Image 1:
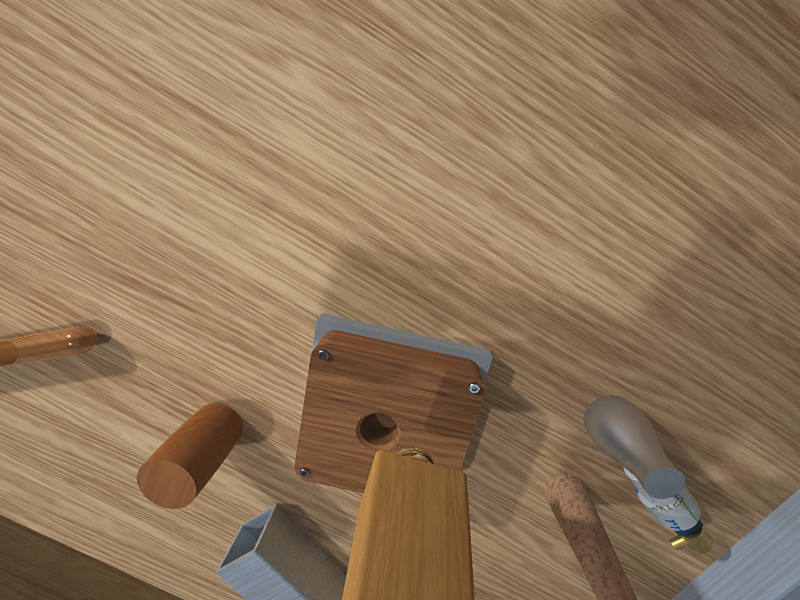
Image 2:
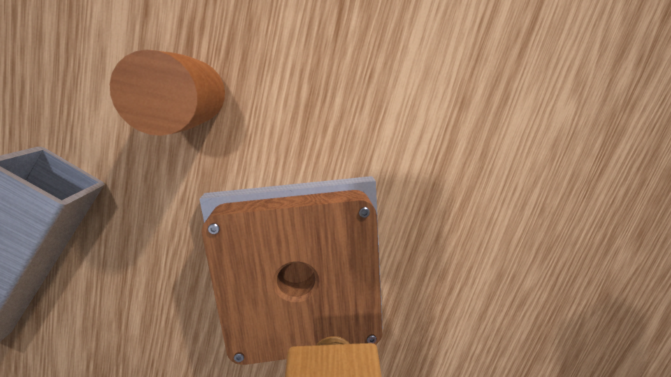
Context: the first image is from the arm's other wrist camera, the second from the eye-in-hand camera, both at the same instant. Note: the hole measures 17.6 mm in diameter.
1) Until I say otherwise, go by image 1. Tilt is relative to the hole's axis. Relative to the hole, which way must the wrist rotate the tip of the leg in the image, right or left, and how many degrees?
Left, 2 degrees

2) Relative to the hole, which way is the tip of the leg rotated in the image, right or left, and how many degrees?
Right, 2 degrees

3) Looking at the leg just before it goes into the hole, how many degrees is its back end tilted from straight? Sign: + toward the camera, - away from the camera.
-4°

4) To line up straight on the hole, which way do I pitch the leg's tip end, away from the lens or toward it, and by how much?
Away from the lens, 4°

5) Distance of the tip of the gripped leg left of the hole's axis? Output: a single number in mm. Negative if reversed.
-15.5

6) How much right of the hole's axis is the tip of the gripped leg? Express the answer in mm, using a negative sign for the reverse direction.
15.5

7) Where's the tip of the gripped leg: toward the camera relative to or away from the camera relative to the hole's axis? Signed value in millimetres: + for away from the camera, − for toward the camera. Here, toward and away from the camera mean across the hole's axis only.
-11.5

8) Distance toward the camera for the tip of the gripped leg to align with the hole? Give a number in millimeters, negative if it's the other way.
-11.5
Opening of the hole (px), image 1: (378, 432)
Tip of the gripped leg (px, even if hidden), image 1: (413, 462)
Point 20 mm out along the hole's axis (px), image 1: (372, 463)
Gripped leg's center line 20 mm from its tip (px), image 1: (409, 512)
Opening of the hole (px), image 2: (296, 282)
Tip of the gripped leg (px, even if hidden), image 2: (333, 352)
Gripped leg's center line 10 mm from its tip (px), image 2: (333, 373)
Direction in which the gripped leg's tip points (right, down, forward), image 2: [-0.03, -0.27, 0.96]
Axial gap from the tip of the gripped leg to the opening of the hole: 29.7 mm
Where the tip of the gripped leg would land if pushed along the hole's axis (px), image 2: (327, 305)
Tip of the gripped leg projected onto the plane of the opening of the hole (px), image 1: (414, 414)

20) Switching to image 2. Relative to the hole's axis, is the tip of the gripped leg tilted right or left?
Right

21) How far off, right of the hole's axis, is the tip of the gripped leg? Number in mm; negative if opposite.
13.9
